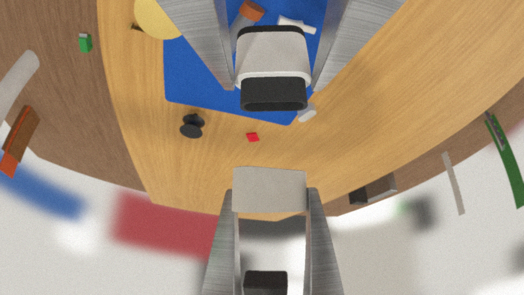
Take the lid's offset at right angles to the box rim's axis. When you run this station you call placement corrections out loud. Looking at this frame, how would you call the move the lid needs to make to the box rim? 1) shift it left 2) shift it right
2

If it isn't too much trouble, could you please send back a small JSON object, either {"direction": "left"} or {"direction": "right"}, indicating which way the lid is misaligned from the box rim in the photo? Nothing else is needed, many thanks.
{"direction": "left"}

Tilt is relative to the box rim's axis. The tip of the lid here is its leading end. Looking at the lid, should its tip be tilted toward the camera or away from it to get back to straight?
toward

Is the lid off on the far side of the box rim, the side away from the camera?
Yes

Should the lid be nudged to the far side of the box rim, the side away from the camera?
No
